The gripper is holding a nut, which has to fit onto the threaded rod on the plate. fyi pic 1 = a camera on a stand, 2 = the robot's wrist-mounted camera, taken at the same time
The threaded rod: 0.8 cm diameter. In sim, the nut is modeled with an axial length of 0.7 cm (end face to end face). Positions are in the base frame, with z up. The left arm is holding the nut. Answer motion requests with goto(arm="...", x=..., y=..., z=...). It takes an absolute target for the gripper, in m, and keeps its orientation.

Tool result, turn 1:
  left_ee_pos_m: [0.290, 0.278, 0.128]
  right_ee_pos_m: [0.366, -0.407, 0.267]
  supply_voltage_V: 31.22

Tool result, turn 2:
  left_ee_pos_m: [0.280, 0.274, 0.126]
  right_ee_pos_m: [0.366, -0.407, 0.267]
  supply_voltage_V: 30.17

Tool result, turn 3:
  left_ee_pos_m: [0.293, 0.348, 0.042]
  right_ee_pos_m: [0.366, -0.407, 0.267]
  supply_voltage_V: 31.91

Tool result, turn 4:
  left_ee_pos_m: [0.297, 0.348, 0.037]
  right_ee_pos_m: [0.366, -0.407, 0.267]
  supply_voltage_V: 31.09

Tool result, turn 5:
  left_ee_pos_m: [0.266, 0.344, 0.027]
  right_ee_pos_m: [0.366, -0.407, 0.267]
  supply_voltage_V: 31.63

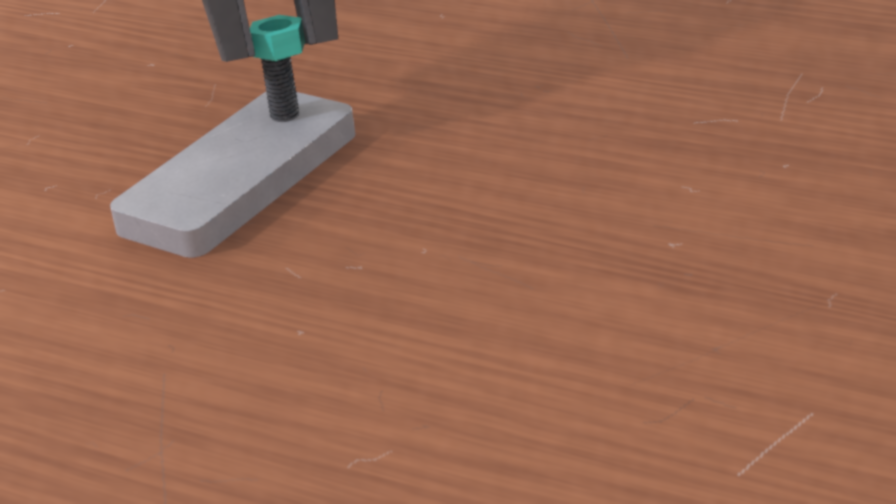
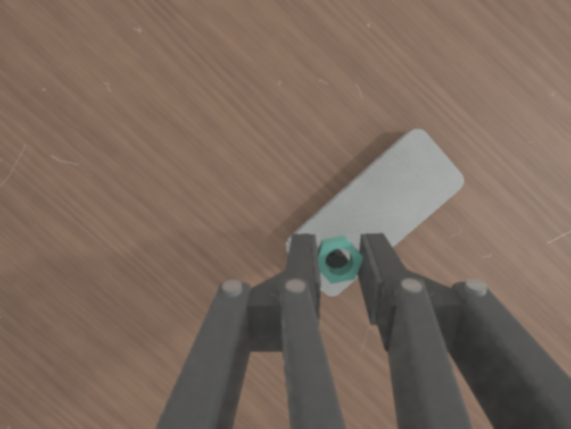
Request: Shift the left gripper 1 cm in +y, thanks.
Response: goto(arm="left", x=0.266, y=0.354, z=0.027)

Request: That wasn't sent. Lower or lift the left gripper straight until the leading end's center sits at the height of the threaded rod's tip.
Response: goto(arm="left", x=0.266, y=0.344, z=0.026)

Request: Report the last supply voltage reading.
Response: 31.63 V

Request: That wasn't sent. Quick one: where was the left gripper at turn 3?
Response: [0.293, 0.348, 0.042]
